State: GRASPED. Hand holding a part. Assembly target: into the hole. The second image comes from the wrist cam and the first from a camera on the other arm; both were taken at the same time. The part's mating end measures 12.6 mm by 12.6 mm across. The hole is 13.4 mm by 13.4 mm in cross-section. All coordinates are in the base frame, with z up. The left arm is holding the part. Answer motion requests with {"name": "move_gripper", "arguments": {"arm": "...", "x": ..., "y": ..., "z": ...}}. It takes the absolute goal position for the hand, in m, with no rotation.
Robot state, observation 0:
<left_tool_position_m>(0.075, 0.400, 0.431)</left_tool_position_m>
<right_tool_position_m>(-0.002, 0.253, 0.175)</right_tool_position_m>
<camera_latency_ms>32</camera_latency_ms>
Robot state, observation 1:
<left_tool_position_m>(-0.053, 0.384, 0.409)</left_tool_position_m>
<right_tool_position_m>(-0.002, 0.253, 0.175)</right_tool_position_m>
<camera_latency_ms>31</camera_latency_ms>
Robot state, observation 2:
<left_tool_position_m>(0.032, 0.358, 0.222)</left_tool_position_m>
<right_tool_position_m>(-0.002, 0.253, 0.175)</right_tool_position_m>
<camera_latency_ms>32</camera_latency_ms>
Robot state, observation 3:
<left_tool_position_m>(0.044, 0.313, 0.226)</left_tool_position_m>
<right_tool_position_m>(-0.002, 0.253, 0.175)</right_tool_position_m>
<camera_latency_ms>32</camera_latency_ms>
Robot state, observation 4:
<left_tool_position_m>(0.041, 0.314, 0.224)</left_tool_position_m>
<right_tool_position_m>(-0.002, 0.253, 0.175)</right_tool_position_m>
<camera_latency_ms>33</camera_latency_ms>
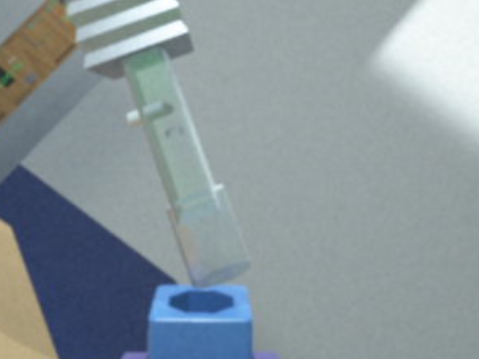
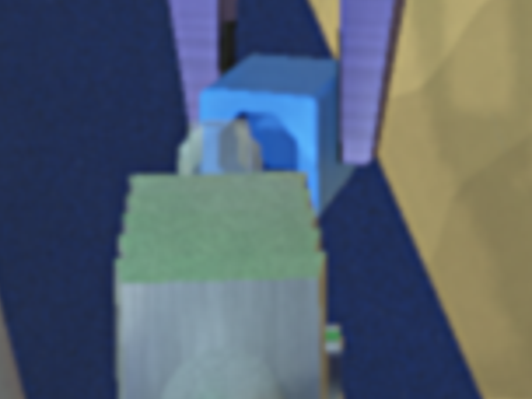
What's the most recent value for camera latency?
33 ms
